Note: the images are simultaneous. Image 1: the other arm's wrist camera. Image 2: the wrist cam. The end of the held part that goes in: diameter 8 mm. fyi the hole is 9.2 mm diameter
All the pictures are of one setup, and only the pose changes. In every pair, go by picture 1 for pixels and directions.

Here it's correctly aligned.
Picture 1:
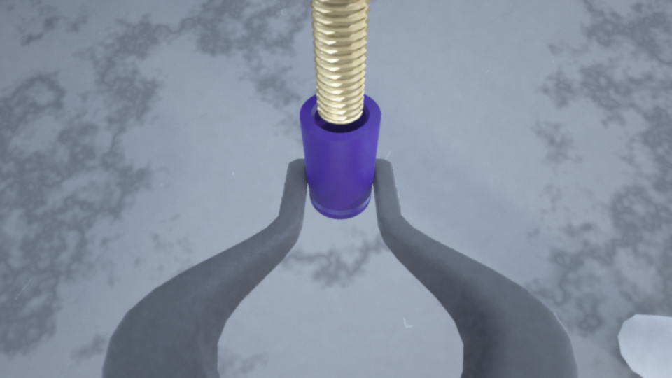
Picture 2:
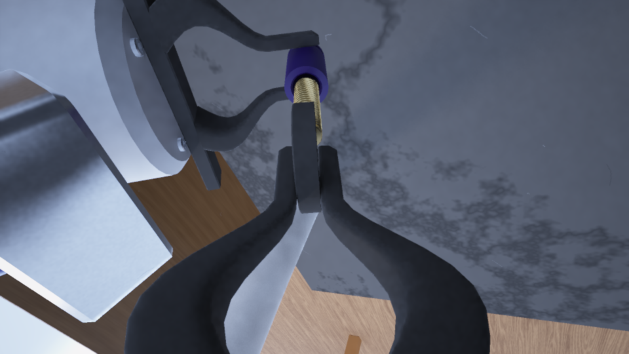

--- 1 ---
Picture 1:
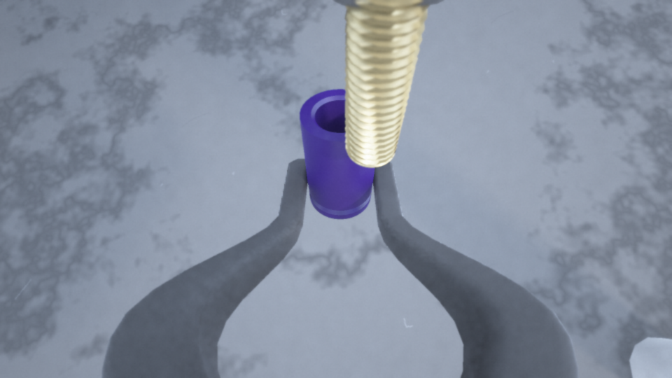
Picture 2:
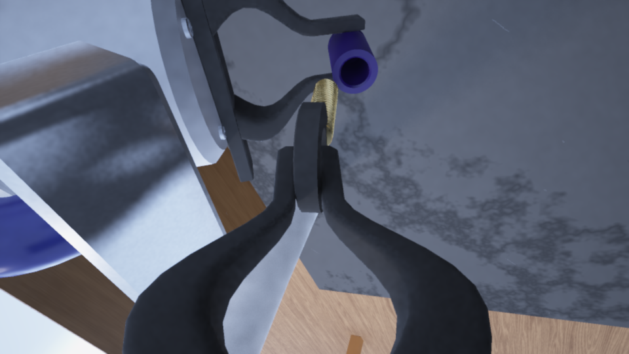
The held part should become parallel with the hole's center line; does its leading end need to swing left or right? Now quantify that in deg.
Left, 0.5°
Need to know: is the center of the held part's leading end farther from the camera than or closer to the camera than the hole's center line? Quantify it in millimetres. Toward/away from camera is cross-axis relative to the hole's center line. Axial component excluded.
Closer, 9 mm
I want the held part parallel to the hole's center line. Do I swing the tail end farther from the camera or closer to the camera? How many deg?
Farther, 8.1°

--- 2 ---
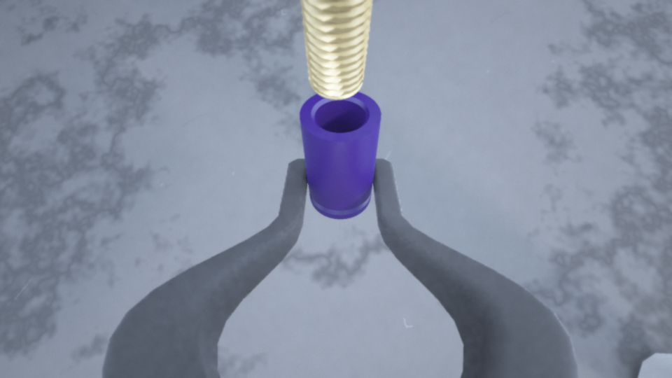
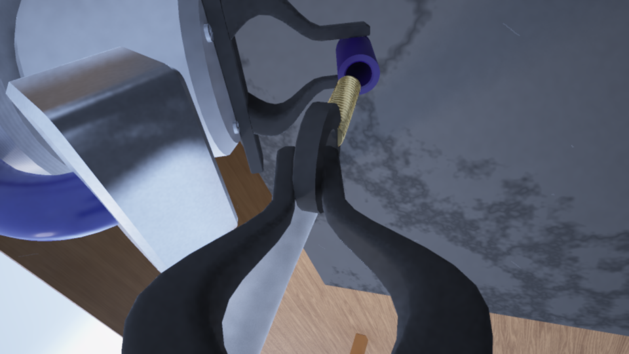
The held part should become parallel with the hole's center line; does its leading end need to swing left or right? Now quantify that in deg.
Right, 0.9°
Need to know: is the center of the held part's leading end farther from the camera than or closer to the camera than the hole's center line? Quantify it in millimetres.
Closer, 4 mm
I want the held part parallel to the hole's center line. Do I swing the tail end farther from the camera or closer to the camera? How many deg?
Farther, 14.5°

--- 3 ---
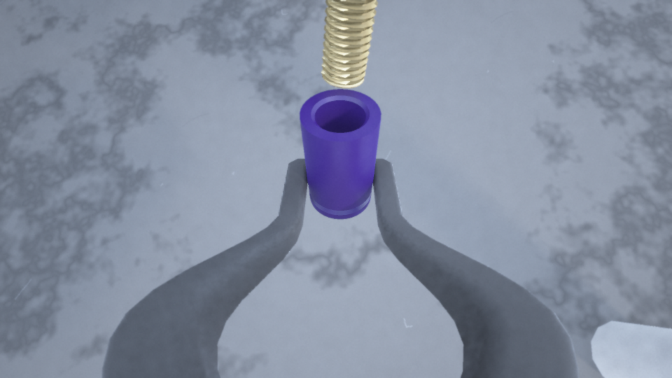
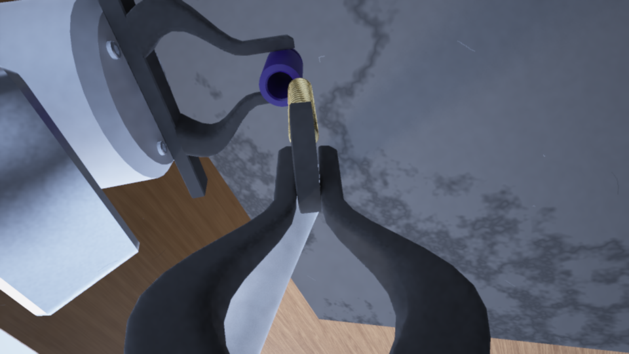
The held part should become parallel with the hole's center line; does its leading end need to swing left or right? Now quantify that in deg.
Right, 5.8°
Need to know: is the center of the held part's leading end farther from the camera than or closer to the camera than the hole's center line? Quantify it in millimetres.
Farther, 6 mm
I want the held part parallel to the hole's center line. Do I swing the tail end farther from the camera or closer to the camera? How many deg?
Closer, 2.3°

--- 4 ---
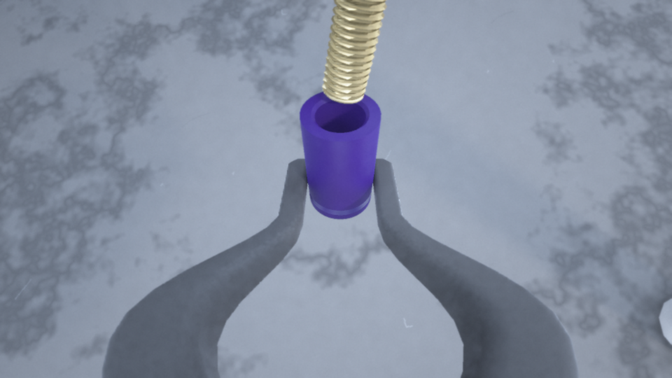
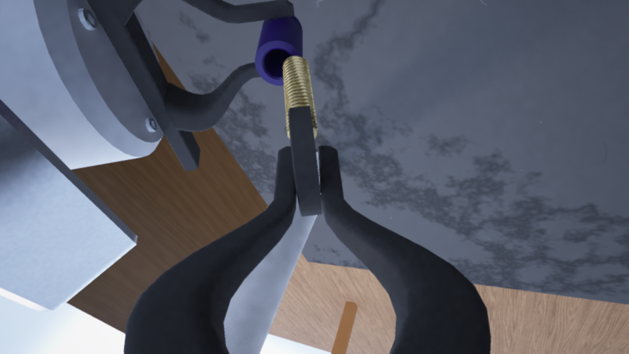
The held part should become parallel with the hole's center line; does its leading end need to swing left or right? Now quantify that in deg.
Right, 9.4°
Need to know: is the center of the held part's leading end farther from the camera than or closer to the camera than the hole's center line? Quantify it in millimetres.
Farther, 5 mm
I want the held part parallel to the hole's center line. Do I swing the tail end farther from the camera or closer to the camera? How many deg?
Closer, 3.8°
